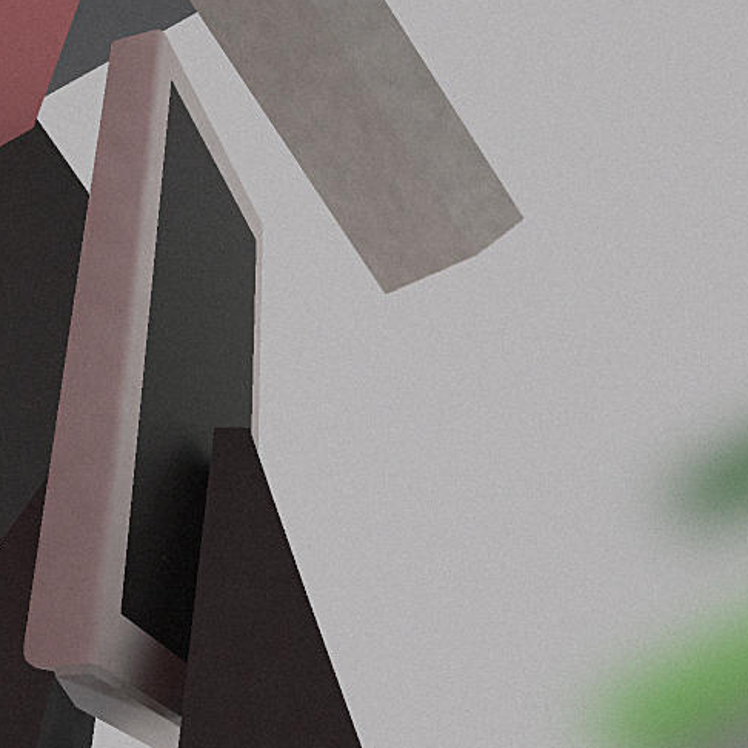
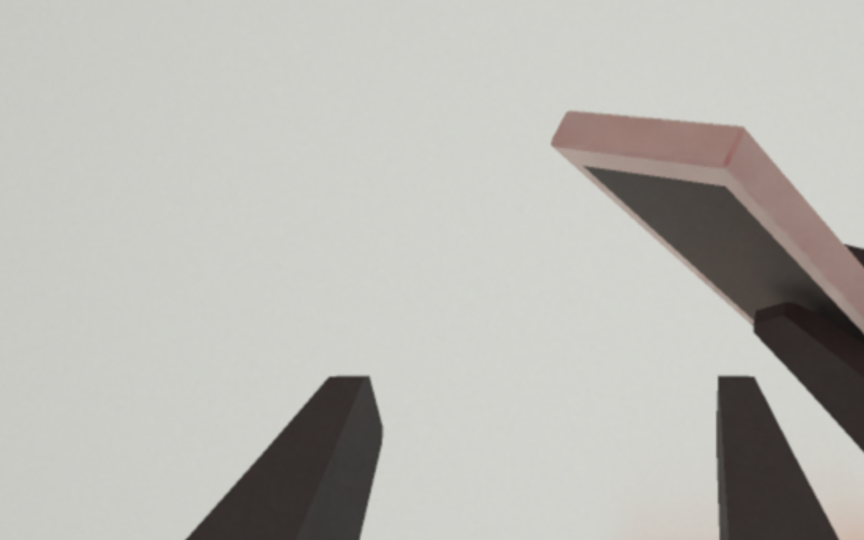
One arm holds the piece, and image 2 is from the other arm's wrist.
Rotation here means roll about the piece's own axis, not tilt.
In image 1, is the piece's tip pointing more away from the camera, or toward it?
Away
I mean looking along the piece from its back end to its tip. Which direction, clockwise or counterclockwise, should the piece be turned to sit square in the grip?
Clockwise
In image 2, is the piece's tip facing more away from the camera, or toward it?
Toward
